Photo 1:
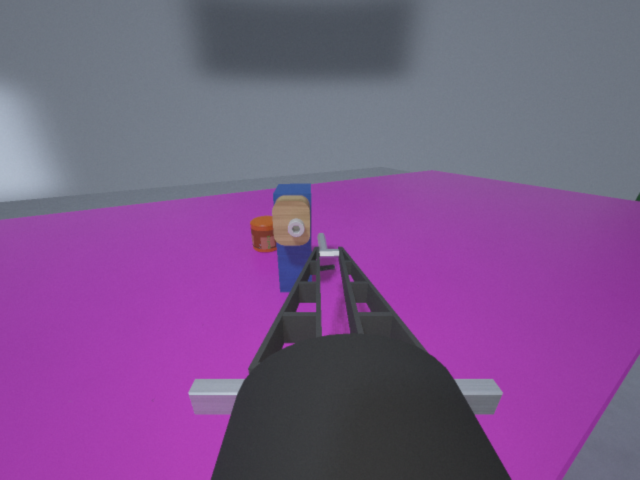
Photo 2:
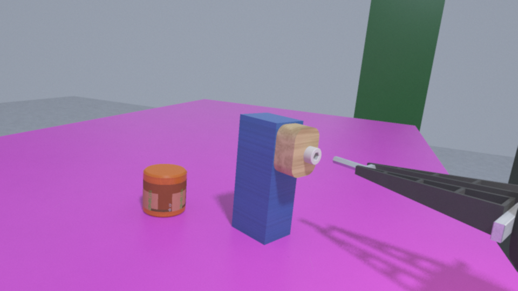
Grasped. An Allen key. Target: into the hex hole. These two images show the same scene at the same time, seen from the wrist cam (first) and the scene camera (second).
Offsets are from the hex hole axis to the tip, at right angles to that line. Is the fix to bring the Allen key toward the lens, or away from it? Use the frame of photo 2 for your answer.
Toward the lens, 23.7 mm.
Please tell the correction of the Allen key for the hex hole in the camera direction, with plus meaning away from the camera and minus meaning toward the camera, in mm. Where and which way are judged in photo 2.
-23.7 mm
